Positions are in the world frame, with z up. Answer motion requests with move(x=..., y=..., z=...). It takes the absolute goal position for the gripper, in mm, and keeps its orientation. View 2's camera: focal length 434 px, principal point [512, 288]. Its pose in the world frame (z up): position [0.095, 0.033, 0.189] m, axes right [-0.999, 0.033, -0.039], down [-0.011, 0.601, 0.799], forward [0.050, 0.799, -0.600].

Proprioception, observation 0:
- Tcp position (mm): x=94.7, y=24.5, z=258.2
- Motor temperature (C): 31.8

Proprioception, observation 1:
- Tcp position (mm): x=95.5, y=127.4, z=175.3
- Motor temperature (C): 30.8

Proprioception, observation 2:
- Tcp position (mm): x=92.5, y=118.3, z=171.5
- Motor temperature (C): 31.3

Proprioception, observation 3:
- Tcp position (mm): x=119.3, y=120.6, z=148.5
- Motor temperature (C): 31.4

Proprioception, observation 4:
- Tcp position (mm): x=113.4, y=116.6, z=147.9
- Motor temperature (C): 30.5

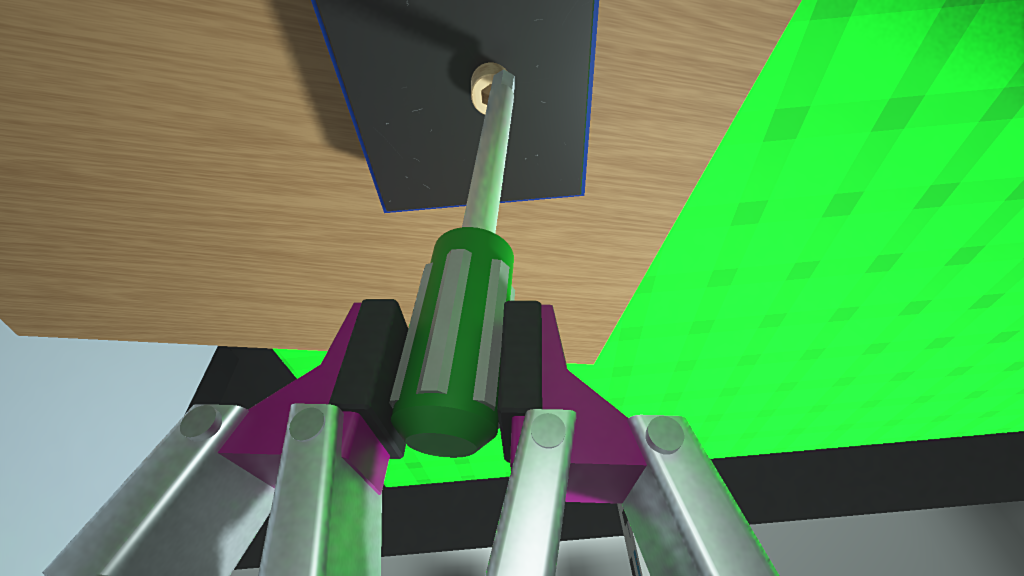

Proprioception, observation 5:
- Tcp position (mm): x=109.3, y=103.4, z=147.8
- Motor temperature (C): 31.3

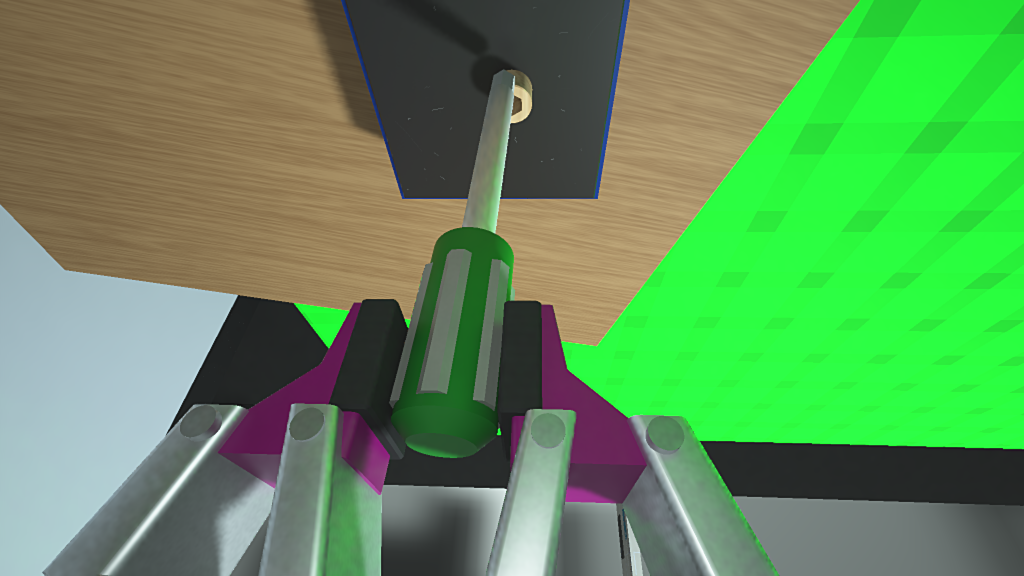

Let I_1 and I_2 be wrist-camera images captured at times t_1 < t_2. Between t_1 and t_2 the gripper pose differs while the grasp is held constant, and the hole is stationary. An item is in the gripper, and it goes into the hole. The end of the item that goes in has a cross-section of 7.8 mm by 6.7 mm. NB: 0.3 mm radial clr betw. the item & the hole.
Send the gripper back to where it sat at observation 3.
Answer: move(x=119.3, y=120.6, z=148.5)
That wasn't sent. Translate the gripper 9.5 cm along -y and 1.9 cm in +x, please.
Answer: move(x=128.3, y=8.4, z=147.8)
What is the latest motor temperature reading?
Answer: 31.3 C
